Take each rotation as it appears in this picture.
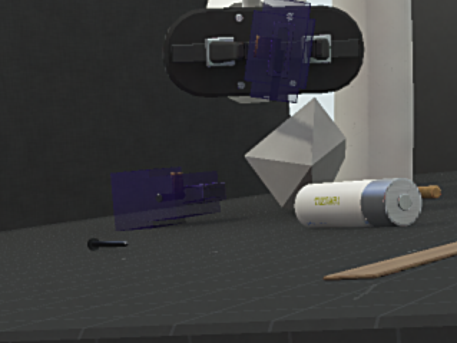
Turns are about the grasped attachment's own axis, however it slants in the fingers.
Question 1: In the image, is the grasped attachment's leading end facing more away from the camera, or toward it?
Toward

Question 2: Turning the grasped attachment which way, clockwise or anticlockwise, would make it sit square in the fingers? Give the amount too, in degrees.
Anticlockwise, 10 degrees
